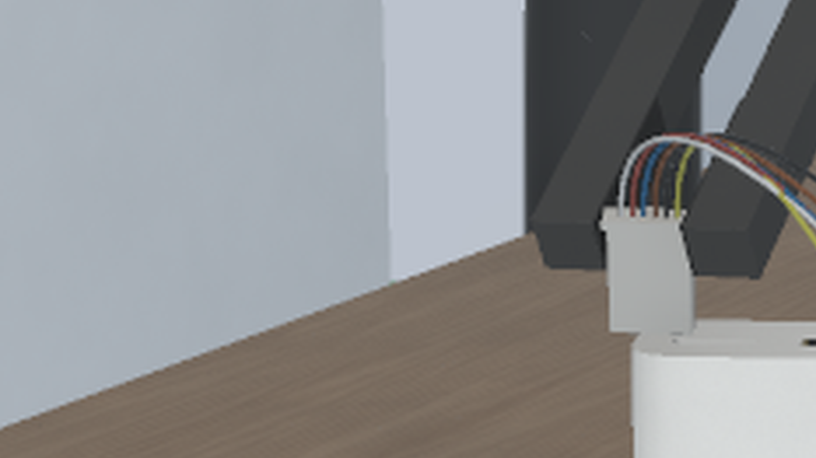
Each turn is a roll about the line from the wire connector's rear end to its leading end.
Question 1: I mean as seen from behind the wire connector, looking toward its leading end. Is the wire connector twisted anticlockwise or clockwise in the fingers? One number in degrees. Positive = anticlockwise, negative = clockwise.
13

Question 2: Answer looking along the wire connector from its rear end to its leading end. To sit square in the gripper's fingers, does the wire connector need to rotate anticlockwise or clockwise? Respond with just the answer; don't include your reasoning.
clockwise
